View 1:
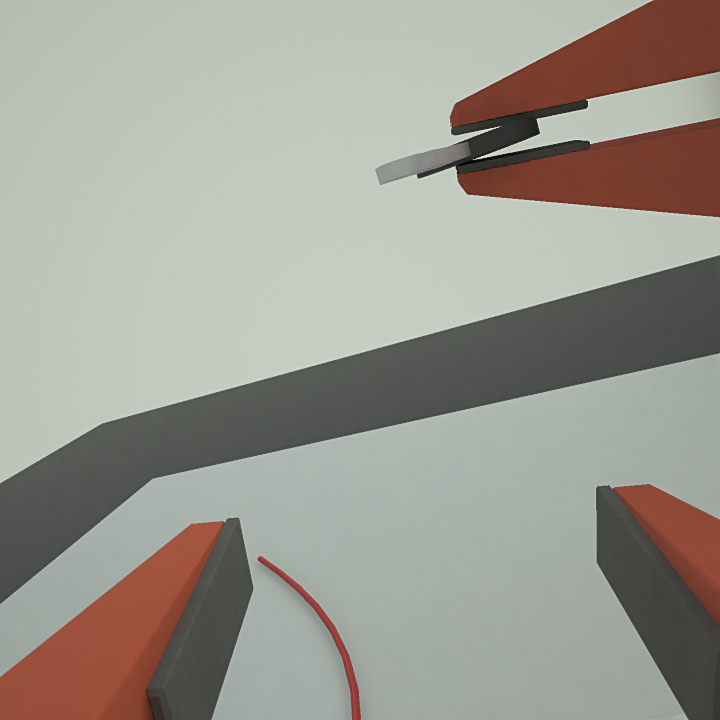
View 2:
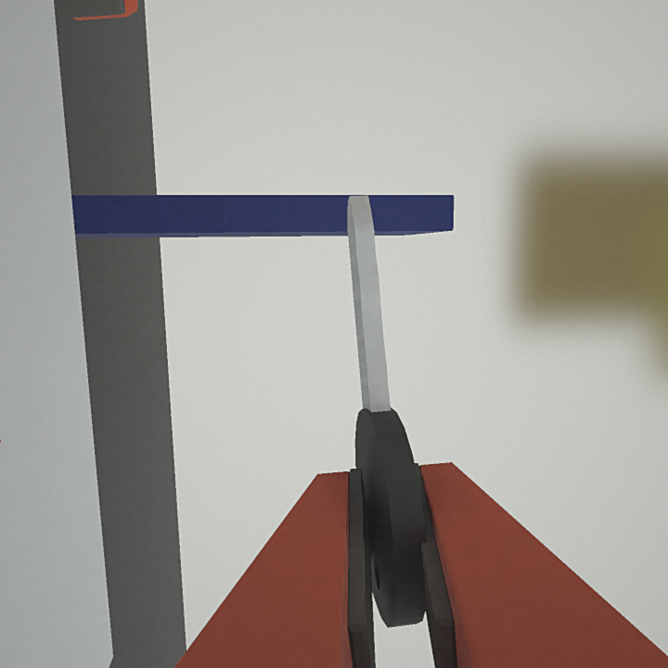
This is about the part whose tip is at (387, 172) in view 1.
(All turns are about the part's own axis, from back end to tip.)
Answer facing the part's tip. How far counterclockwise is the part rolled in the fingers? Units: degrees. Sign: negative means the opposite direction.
+10

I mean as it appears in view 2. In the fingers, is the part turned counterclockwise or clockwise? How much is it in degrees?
10° clockwise

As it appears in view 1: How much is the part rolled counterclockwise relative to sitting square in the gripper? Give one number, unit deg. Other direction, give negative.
+10

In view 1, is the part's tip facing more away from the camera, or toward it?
Toward

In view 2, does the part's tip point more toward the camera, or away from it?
Away

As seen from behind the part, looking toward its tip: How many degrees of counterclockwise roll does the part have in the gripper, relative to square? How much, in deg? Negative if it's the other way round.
-10
